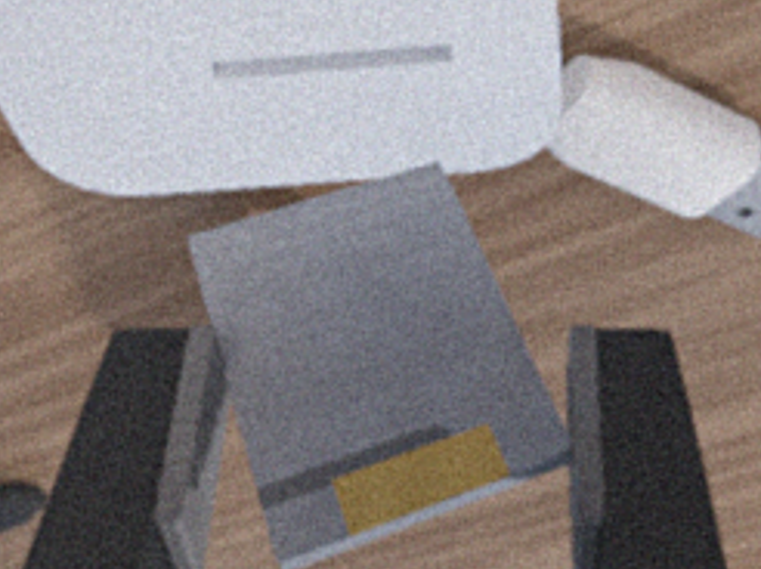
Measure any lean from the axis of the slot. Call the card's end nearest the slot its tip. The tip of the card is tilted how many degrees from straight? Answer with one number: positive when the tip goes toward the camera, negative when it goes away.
-7°
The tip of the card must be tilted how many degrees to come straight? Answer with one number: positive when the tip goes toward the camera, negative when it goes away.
+7°
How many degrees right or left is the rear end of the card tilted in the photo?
21° right.
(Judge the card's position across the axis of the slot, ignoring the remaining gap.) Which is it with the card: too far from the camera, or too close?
Too far from the camera, 1 mm.
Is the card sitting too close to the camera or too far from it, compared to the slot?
Too far
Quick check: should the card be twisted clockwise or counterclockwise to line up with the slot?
counterclockwise
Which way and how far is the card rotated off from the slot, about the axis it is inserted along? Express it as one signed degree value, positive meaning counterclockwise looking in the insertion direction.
-7°
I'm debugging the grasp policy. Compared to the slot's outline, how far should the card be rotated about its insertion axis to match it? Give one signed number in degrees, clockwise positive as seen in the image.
-7°
